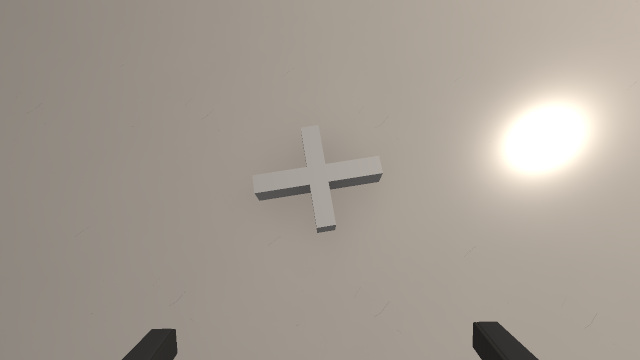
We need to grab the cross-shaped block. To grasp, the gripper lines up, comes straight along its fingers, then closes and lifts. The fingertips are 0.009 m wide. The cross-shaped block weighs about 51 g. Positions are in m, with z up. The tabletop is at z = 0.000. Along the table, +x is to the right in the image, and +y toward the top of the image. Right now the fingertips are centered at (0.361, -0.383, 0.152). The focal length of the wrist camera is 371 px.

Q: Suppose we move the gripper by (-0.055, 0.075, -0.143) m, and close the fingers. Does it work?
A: No
